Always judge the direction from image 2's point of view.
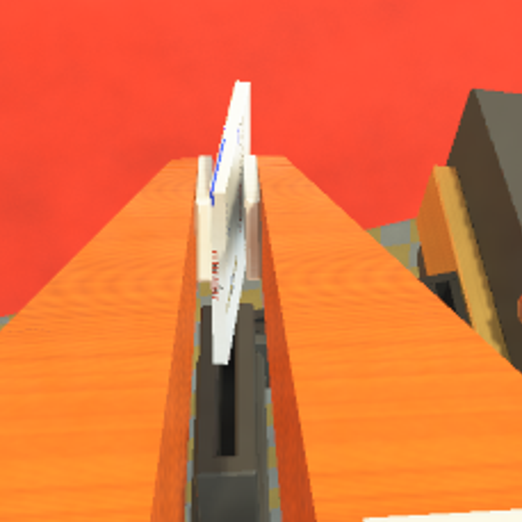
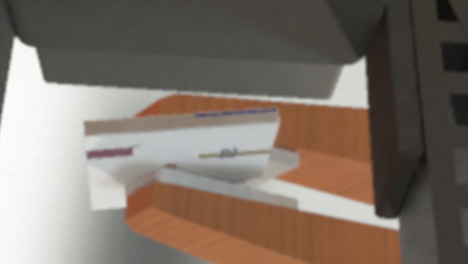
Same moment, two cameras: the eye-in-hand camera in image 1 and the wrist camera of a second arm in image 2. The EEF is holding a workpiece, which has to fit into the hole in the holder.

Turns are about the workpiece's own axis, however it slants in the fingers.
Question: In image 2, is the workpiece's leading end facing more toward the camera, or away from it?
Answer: toward
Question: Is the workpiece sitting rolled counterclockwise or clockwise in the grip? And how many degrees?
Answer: 9 deg counterclockwise
